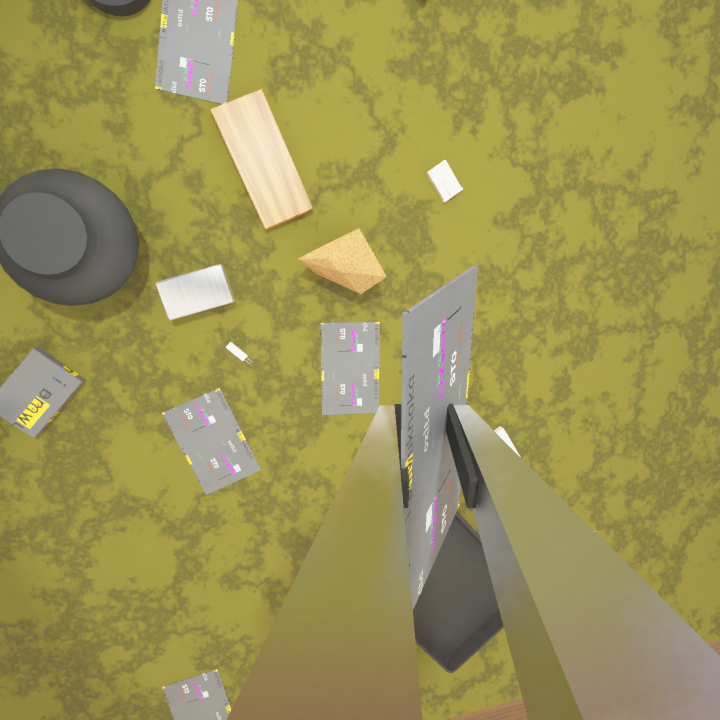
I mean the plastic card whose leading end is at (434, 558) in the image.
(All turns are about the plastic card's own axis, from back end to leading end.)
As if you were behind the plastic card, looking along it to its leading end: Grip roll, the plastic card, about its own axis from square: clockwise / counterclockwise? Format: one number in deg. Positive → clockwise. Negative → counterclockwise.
25
